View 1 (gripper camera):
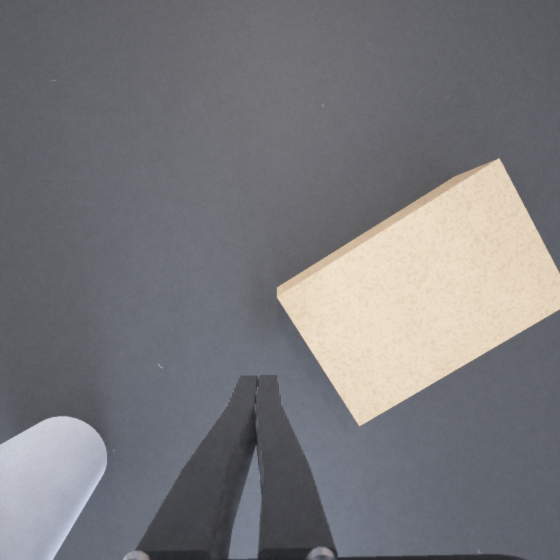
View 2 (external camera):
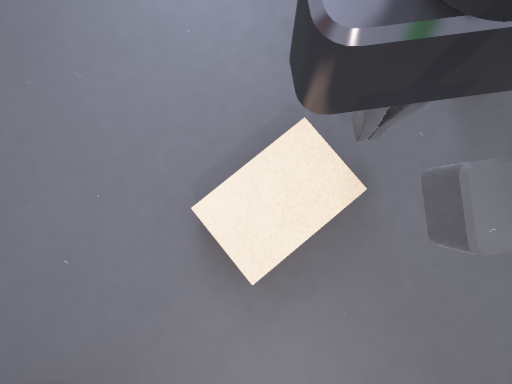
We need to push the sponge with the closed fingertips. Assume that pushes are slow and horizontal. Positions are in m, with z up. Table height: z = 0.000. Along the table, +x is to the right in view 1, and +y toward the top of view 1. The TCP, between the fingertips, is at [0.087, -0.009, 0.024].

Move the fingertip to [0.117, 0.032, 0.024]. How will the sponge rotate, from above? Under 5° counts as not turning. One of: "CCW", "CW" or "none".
CW

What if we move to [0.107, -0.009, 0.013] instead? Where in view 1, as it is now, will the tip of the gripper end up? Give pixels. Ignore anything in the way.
[301, 383]

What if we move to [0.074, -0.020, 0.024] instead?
[230, 419]

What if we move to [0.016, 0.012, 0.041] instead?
[73, 368]
